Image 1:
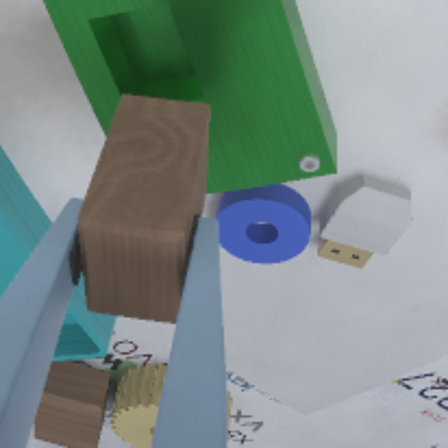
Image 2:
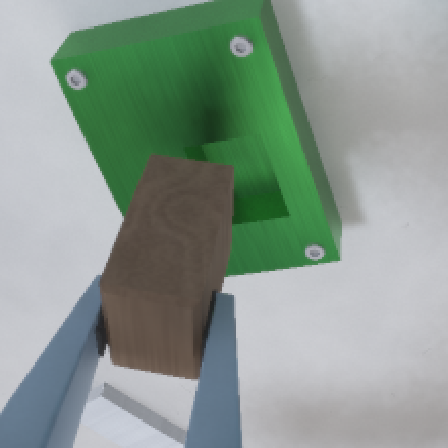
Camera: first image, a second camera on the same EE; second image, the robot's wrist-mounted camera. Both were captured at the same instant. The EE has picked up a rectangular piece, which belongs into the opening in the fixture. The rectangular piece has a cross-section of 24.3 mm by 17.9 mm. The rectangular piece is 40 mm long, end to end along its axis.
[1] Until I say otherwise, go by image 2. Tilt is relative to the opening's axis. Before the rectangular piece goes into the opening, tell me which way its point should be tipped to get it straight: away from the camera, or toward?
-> Away

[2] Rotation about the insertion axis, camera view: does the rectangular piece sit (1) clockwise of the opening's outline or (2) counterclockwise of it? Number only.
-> 1

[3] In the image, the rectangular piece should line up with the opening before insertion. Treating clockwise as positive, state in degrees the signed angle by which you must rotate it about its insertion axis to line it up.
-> -20°

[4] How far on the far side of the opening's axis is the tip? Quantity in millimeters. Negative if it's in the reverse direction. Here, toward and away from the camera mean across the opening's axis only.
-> -6.9

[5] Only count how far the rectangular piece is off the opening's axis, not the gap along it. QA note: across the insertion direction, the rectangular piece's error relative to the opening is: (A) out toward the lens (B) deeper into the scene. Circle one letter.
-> A

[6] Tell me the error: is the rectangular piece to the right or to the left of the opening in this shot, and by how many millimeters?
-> To the left, 9.0 millimeters

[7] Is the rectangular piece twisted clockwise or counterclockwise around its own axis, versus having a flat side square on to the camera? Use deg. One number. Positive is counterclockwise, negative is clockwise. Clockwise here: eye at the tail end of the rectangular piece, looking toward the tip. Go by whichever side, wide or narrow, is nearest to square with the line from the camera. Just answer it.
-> +12
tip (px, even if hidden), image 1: (166,142)
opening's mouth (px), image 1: (146,60)
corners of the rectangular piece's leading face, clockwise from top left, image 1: (129,96), (204,105), (201,185), (130,176)
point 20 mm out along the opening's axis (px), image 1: (127,113)
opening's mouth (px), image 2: (237,183)
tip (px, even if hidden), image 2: (193,199)
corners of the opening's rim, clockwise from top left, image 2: (183,147), (260,134), (290,216), (217,227)
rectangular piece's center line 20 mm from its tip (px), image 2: (173,263)
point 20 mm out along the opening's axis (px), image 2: (225,237)
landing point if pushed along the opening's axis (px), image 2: (207,152)
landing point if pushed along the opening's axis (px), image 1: (179,93)

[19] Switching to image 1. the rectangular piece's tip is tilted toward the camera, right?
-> no
